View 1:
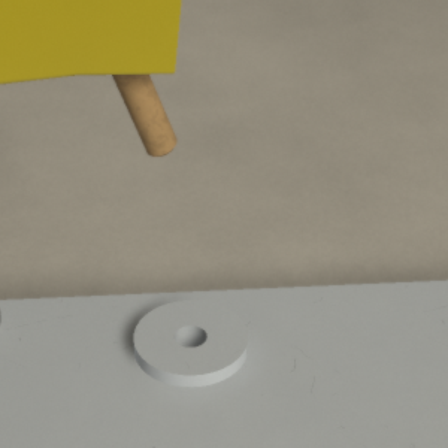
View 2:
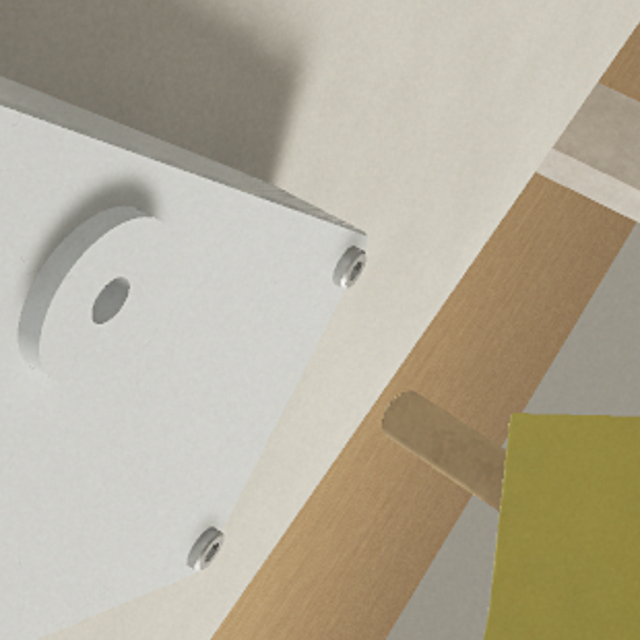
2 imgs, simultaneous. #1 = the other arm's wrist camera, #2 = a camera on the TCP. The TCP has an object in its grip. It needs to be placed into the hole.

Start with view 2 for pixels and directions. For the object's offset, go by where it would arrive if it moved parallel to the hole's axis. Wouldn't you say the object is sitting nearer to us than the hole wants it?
Yes
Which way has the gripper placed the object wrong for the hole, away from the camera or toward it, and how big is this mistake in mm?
Toward the camera, 4.2 mm.
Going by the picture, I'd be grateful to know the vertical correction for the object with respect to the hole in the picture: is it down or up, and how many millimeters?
Down, 3.4 mm
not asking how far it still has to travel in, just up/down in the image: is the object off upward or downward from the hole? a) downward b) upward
b
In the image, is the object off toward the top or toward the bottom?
Top
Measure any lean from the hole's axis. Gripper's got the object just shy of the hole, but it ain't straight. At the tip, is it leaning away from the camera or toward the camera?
Away
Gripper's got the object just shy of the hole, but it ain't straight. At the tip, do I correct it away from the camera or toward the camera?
Toward
